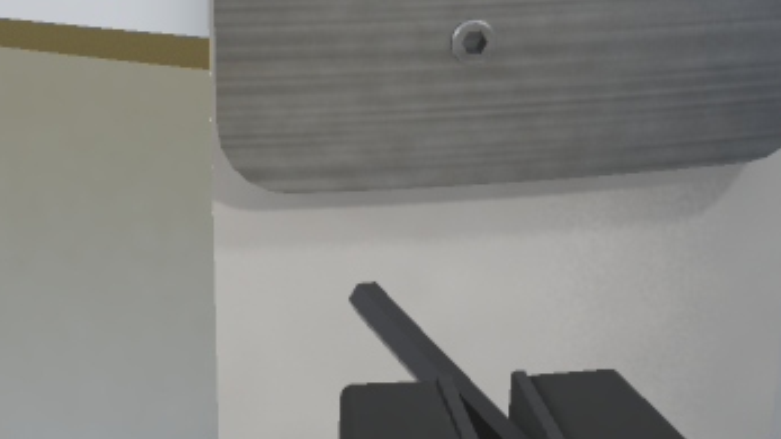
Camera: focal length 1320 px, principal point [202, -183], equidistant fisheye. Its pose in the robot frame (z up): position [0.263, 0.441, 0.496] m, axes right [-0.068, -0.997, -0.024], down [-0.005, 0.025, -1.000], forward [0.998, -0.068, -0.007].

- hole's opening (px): [474, 42]
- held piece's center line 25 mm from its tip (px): [470, 410]
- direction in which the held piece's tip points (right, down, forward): [-0.20, -0.01, 0.98]
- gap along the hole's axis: 68 mm
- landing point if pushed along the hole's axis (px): [307, 124]
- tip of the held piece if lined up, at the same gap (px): [620, 168]
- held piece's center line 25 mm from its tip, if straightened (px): [404, 414]
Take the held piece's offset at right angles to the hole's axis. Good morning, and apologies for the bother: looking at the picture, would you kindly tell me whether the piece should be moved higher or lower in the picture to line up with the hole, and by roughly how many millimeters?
Higher, by 11 mm
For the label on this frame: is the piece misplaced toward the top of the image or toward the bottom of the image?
Bottom
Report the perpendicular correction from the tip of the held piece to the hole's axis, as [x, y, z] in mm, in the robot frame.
[-1.6, -23.8, 10.9]
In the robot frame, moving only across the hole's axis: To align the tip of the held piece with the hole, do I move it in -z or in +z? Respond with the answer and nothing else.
+z
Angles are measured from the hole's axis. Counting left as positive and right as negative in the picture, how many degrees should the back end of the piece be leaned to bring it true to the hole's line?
12°
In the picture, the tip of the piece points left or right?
left
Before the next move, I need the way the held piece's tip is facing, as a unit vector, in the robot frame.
[0.99, 0.13, 0.01]
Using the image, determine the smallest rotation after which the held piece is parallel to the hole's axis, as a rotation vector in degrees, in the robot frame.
[0, 1, -12]
